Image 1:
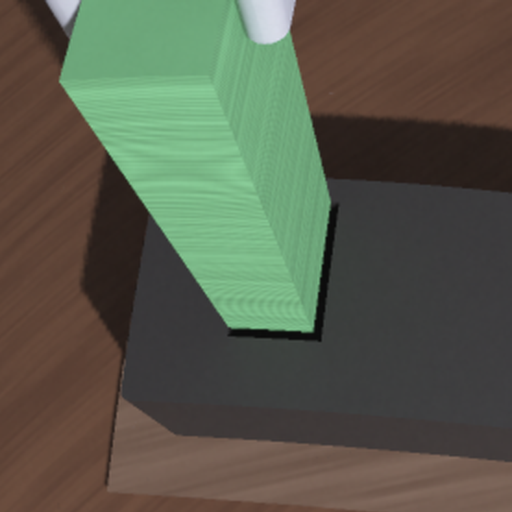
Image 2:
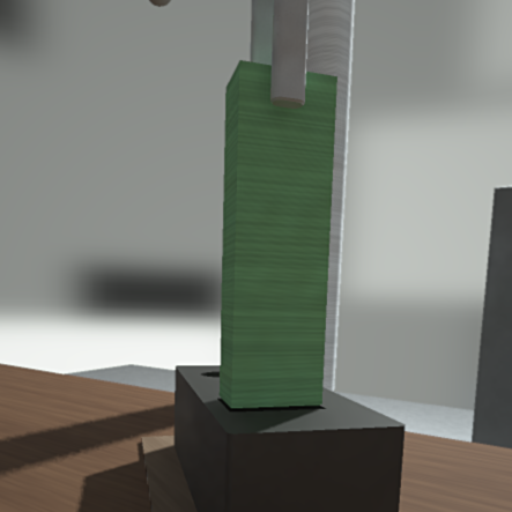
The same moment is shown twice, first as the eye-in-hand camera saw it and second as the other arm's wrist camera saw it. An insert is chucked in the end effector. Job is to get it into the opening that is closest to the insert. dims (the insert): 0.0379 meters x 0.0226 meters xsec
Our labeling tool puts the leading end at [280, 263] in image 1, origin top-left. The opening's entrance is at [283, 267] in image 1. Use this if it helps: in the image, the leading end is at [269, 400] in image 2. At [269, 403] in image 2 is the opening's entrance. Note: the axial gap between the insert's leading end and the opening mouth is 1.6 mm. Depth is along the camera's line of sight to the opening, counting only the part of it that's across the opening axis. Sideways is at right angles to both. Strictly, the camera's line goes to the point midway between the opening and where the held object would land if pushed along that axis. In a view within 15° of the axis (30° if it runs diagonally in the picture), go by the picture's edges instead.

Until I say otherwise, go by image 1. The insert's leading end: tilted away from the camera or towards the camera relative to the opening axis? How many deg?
0 degrees
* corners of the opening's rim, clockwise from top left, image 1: [248, 198], [339, 202], [321, 341], [227, 336]
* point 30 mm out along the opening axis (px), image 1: [265, 224]
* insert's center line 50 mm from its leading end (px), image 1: [246, 182]
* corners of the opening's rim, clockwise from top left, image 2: [216, 398], [303, 395], [326, 409], [229, 412]
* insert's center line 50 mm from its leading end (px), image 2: [273, 279]
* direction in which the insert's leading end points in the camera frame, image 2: [-0.03, 0.99, 0.11]
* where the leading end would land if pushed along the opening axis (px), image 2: [268, 403]
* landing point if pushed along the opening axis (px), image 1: [280, 265]
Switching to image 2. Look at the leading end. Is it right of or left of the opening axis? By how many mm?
left, 0.4 mm
